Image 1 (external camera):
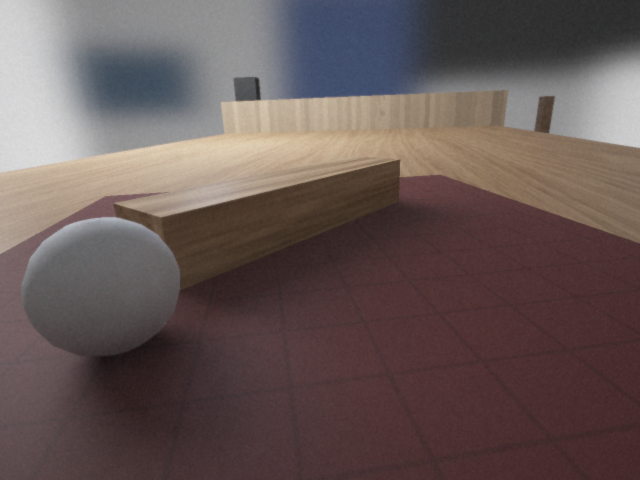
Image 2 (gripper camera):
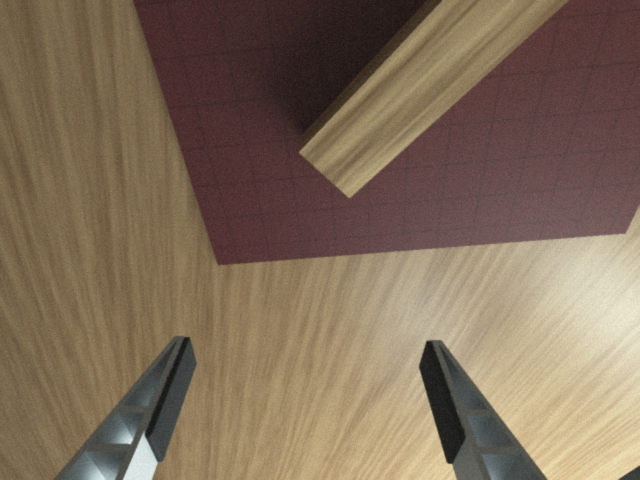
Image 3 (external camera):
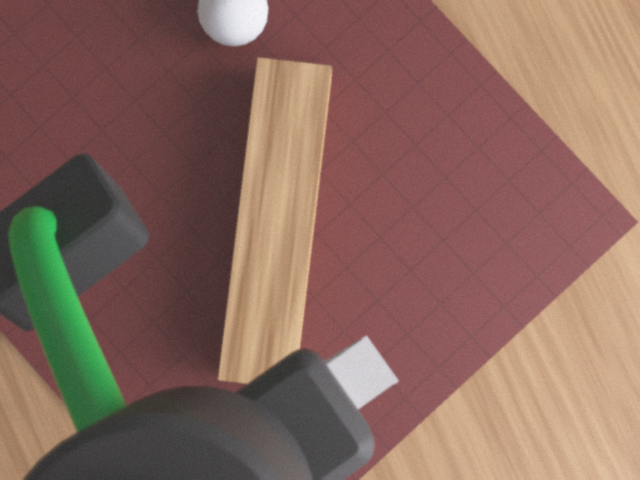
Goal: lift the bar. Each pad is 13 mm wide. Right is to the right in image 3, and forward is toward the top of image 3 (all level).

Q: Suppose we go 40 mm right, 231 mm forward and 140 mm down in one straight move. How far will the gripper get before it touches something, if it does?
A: About 226 mm
